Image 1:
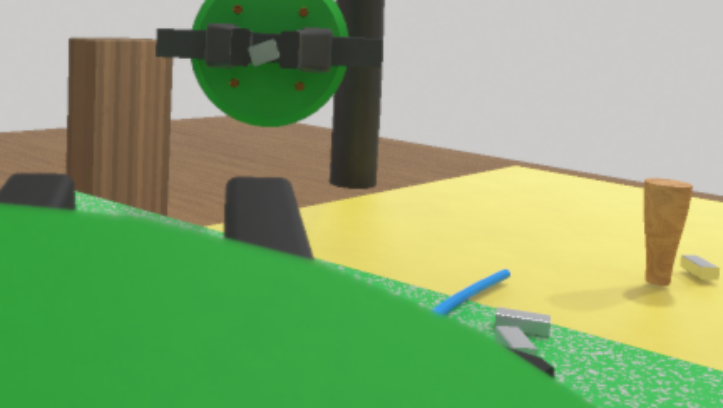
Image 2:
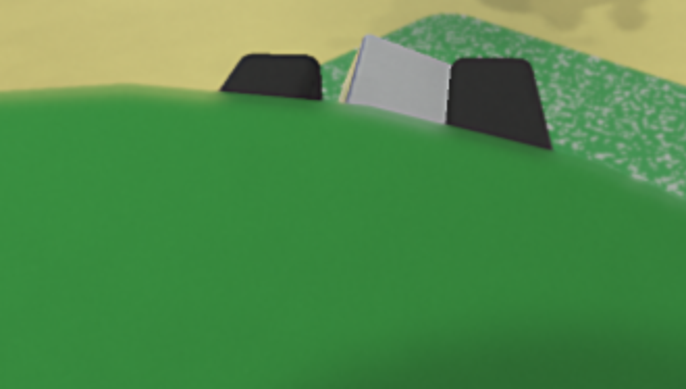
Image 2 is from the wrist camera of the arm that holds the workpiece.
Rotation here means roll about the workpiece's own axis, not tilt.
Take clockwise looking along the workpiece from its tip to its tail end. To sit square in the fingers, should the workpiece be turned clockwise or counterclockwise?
clockwise
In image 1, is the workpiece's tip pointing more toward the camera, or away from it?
toward
